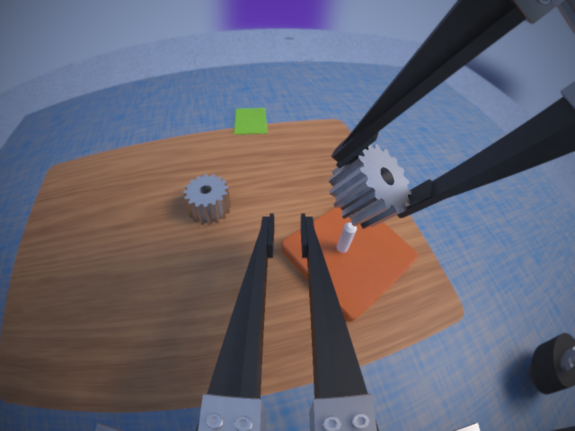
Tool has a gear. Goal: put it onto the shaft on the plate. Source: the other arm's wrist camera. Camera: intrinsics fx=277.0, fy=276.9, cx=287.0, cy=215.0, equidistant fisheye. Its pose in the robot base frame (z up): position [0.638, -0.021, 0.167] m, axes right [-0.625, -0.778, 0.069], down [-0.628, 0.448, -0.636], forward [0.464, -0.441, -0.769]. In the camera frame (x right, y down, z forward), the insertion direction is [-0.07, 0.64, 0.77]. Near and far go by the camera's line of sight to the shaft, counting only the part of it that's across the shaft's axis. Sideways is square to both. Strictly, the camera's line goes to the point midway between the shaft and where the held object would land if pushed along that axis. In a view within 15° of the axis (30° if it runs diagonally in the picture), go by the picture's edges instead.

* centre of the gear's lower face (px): x=355, y=196
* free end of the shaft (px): x=351, y=225
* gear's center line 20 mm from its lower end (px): x=387, y=176
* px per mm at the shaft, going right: 1.7
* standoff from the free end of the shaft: 33.1 mm
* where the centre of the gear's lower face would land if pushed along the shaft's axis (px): x=340, y=237
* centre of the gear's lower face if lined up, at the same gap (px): x=367, y=184
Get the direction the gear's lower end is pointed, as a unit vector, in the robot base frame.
[0.44, 0.19, -0.88]
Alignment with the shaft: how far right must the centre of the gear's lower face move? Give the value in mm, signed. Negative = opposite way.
3.2
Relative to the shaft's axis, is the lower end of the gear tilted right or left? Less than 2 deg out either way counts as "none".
left
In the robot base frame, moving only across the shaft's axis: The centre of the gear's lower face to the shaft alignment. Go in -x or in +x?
+x
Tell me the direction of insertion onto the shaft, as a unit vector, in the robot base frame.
[0.00, 0.00, -1.00]
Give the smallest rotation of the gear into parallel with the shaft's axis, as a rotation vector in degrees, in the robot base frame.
[-11, 26, 0]
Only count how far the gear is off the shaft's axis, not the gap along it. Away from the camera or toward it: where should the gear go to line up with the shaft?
Away from it
